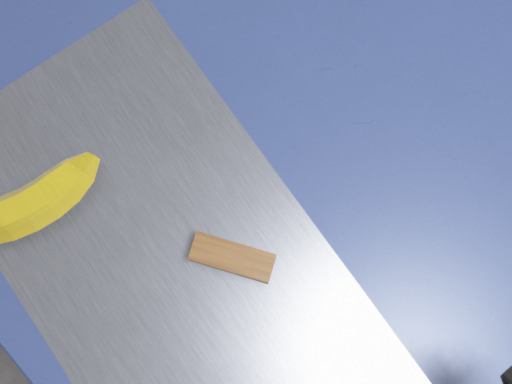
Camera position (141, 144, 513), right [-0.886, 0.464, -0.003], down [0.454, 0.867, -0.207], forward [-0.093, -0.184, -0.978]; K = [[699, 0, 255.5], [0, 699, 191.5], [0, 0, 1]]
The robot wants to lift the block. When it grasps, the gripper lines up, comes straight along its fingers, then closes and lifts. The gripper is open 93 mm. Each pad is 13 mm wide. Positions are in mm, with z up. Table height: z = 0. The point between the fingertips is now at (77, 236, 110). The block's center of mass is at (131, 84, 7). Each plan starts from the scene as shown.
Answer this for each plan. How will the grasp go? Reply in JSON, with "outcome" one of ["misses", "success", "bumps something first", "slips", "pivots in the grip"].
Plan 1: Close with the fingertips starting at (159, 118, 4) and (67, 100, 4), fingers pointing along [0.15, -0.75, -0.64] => {"outcome": "bumps something first"}
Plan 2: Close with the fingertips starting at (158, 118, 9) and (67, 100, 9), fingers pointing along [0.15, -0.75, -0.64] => {"outcome": "slips"}
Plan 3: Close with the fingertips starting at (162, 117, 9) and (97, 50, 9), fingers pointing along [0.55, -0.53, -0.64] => {"outcome": "success"}
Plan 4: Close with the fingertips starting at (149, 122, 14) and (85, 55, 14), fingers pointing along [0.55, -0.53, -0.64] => {"outcome": "success"}
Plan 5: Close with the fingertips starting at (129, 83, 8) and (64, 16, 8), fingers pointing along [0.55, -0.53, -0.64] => {"outcome": "bumps something first"}
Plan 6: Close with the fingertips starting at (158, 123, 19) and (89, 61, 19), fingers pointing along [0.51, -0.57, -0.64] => {"outcome": "misses"}
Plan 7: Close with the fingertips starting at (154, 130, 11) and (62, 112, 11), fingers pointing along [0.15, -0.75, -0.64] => {"outcome": "misses"}
